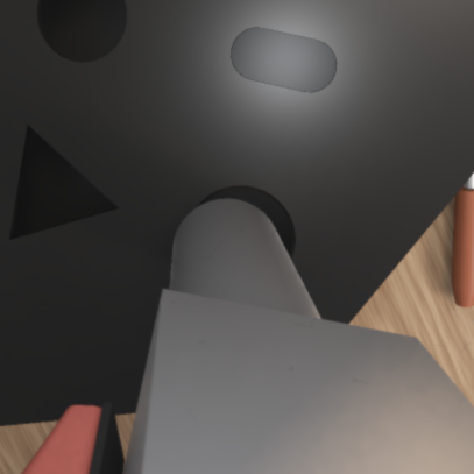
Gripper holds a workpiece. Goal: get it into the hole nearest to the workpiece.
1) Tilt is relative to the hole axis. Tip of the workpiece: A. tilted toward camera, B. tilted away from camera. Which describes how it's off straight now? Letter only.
B
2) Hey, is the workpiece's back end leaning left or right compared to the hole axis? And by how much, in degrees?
right, 8.9°
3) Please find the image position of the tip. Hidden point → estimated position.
[225, 248]
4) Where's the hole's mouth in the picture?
[240, 238]
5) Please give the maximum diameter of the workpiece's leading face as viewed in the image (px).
91 px
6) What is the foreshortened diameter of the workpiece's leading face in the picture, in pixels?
87 px
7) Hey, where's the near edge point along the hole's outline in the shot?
[254, 190]
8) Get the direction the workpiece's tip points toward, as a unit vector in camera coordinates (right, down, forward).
[-0.04, -0.17, 0.98]
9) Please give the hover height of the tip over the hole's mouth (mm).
10.2 mm
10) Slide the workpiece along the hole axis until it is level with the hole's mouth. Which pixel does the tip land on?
[229, 237]
